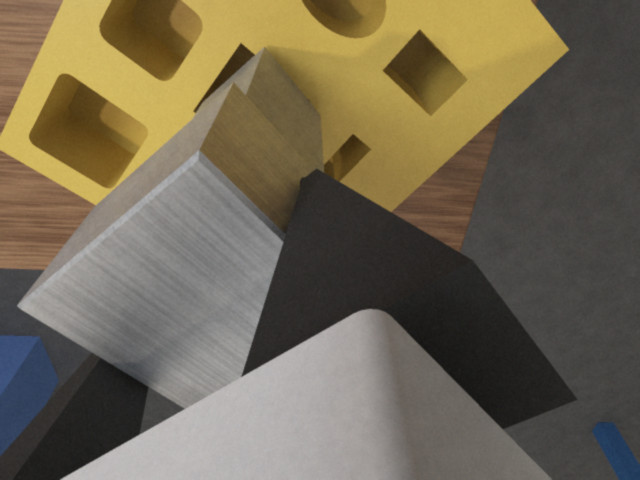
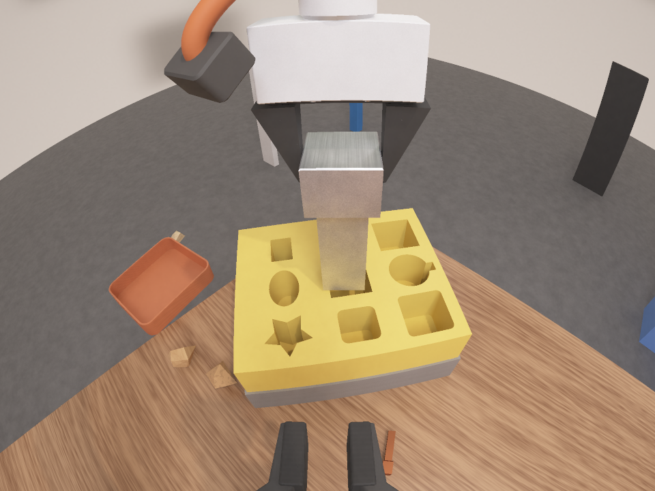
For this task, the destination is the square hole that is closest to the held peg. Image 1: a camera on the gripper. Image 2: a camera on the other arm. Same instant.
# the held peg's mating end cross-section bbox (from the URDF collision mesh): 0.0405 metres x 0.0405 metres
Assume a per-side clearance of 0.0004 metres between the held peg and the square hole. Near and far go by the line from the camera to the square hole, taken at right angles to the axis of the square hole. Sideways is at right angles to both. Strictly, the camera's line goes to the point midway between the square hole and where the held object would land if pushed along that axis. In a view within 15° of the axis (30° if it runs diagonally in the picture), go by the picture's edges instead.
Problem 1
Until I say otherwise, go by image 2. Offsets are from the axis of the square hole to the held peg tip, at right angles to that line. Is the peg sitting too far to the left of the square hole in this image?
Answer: Yes
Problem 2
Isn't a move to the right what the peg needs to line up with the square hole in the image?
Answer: Yes
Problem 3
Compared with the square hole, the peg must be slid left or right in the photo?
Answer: Right
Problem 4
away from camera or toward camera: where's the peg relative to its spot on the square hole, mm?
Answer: away from camera, 3.7 mm
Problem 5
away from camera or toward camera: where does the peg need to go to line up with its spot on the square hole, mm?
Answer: toward camera, 3.7 mm
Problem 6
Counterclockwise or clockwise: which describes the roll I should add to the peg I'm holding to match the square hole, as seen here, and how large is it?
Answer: Counterclockwise, 11°.
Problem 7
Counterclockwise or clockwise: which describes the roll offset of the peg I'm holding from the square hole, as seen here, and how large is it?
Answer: Clockwise, 11°.
